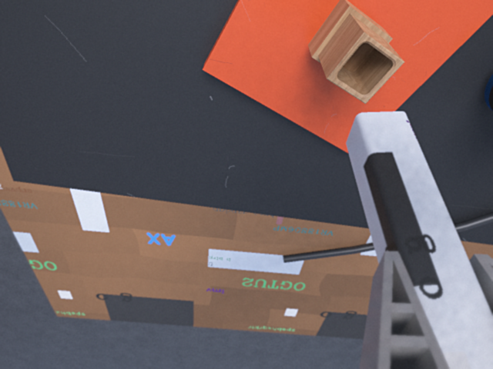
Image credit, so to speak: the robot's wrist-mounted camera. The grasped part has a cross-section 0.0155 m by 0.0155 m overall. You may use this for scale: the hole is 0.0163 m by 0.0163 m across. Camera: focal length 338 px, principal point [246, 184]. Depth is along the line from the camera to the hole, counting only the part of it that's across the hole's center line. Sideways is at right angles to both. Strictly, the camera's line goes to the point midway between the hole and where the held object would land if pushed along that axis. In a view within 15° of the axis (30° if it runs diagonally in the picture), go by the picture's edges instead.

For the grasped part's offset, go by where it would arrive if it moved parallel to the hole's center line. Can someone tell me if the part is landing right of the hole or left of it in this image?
It's landing left of it.
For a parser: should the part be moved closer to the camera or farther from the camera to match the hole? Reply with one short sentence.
It should be moved closer to the camera.
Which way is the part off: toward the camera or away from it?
Away from the camera, 2 mm.
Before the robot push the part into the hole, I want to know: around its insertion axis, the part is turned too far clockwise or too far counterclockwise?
Too far counterclockwise
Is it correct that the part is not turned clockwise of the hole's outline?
Yes
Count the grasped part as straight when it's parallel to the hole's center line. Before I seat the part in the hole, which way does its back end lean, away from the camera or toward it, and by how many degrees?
Away from the camera, by 14 degrees.
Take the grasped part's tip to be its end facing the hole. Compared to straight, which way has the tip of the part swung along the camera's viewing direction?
Toward the camera
